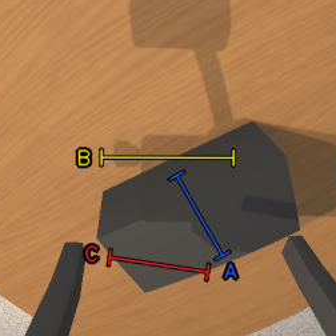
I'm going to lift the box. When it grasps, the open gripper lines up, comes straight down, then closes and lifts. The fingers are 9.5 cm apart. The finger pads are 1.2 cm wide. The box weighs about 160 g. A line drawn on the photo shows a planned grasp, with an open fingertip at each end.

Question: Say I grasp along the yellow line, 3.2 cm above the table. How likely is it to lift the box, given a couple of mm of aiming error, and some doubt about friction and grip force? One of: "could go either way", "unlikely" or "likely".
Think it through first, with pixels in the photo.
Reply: Open fingertips: (101, 157) and (233, 157)
Way in: a finger hits the box at (259, 171).
Answer: unlikely
